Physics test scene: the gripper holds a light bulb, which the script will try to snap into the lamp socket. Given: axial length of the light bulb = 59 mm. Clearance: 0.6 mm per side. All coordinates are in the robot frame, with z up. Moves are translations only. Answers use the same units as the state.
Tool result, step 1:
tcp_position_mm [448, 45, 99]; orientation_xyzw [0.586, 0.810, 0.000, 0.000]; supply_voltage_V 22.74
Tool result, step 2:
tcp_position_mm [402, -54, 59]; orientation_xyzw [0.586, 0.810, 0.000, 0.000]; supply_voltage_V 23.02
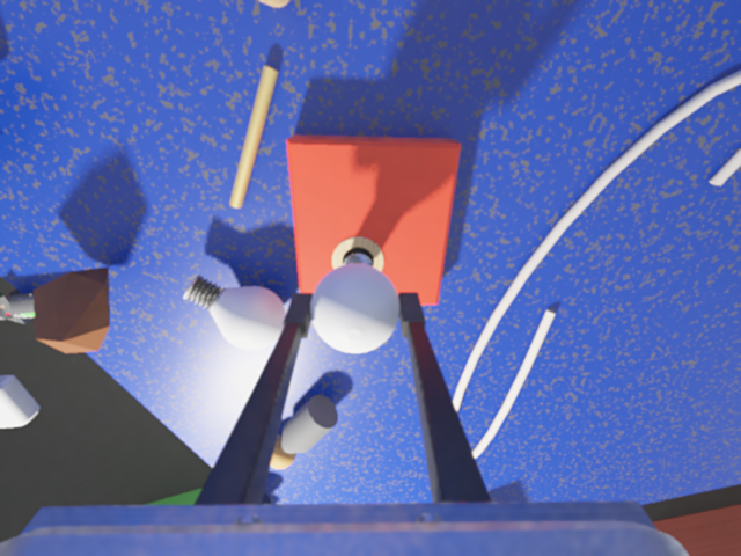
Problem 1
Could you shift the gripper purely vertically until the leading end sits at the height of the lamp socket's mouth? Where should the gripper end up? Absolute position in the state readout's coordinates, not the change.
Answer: [402, -54, 53]
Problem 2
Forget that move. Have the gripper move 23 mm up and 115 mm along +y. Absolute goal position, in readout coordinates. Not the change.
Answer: [402, 61, 82]
